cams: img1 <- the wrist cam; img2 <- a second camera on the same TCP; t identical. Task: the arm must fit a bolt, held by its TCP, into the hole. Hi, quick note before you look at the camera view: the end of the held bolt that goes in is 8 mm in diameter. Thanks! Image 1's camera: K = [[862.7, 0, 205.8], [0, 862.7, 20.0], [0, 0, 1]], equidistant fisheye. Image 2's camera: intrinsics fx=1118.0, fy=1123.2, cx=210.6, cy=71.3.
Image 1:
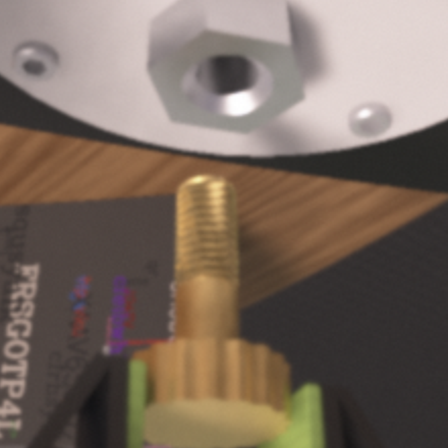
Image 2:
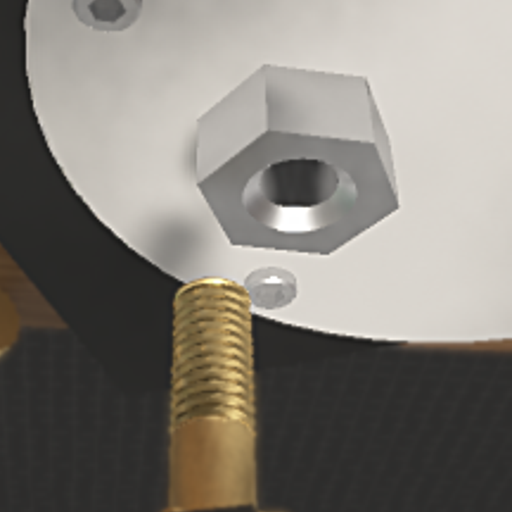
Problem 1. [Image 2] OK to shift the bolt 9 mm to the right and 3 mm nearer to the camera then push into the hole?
Yes. It's already straight, so go ahead.
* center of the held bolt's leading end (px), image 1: [206, 191]
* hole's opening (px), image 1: [227, 85]
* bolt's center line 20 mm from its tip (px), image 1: [206, 327]
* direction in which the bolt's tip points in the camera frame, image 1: [0.00, -0.70, 0.71]
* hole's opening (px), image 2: [299, 196]
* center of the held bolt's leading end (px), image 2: [212, 298]
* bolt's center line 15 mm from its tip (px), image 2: [212, 436]
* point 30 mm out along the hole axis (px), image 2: [318, 466]
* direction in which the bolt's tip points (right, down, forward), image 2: [0.00, -0.70, 0.71]
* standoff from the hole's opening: 11 mm
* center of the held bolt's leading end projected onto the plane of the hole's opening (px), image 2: [212, 214]
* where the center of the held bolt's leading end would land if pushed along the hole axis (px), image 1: [206, 129]
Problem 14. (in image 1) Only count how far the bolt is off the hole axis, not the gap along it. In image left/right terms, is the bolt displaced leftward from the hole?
Yes
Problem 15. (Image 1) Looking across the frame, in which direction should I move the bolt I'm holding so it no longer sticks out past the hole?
To the right.
